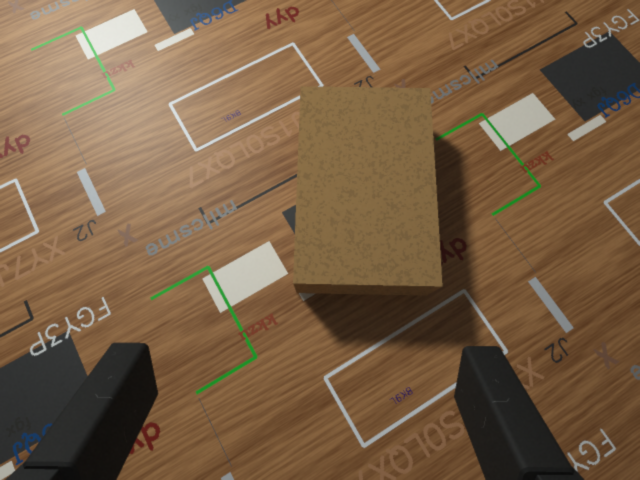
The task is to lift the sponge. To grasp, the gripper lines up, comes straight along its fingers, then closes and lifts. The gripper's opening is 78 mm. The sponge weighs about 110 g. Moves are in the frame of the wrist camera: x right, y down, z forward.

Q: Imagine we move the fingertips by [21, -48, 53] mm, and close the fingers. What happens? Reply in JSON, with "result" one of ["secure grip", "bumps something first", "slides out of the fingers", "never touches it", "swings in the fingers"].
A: {"result": "never touches it"}
